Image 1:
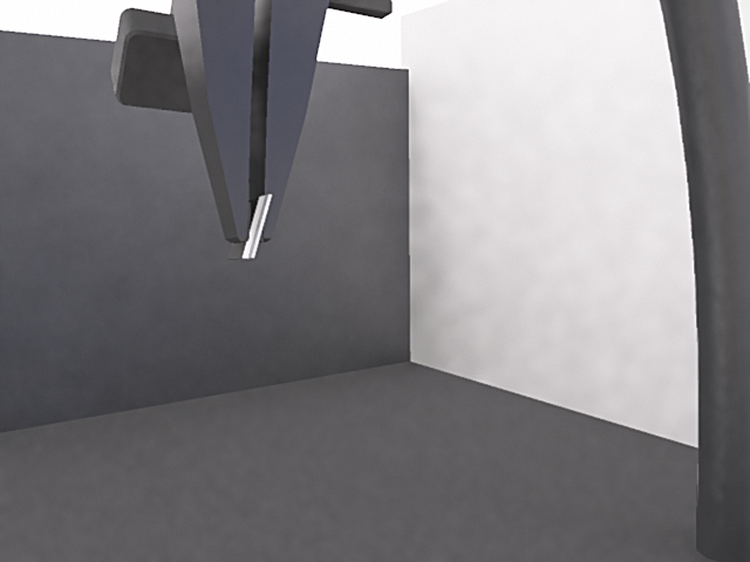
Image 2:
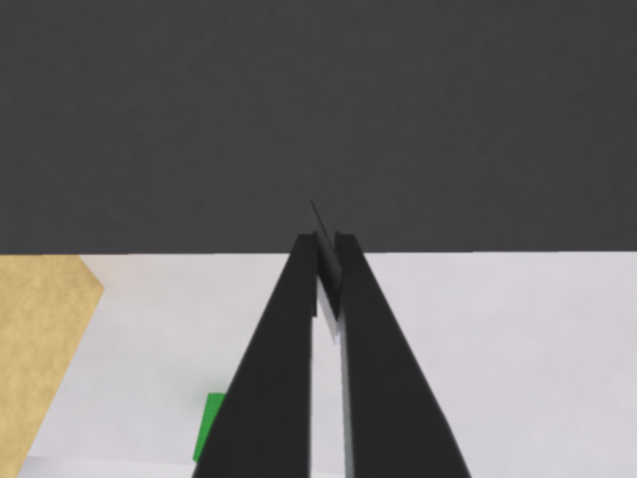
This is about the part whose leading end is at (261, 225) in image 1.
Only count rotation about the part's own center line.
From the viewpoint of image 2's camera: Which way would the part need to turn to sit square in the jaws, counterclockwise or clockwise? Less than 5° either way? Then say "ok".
clockwise
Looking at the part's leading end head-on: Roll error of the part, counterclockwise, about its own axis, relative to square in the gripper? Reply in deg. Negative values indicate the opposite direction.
-16
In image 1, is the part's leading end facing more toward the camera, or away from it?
toward
